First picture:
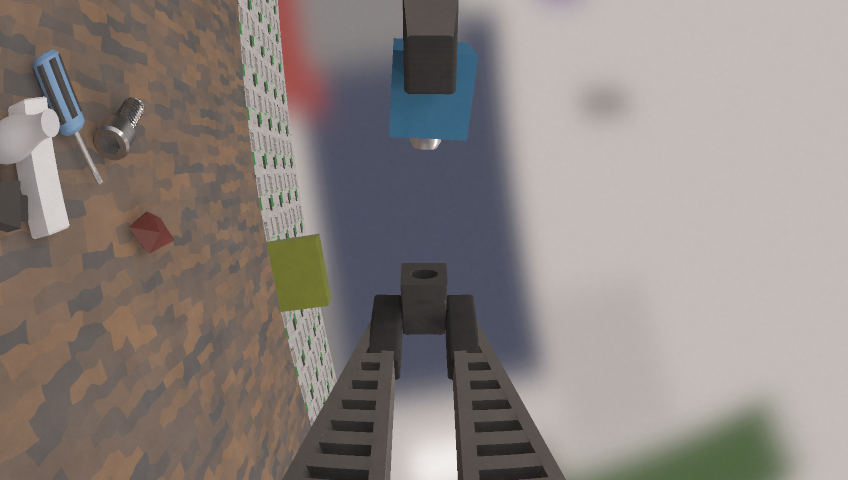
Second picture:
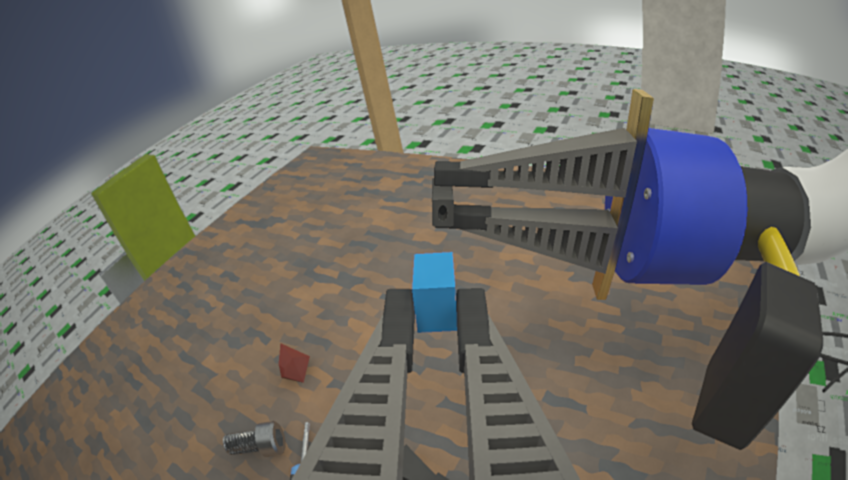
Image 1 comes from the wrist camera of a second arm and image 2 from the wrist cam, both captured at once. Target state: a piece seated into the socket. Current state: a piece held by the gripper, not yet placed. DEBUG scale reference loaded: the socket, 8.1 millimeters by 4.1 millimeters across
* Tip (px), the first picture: (424, 147)
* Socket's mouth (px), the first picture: (423, 273)
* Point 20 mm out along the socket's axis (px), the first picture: (423, 218)
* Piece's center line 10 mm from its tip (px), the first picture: (428, 109)
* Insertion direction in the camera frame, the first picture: [0.00, 0.79, 0.62]
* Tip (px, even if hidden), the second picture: (435, 266)
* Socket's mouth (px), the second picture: (442, 213)
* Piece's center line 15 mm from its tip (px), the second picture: (435, 290)
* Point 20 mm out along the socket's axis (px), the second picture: (443, 238)
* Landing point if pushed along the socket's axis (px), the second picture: (434, 212)
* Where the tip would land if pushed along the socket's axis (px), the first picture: (424, 265)
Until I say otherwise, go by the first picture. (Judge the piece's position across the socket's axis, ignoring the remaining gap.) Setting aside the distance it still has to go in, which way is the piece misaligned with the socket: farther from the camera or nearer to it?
Farther
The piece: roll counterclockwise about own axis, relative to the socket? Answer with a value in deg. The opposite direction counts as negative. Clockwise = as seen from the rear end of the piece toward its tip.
+3.3
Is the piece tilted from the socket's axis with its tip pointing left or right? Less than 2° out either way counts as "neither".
Left
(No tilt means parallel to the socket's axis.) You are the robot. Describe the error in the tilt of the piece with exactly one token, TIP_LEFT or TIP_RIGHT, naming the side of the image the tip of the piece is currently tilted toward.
TIP_LEFT
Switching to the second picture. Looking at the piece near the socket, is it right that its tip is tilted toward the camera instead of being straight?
No
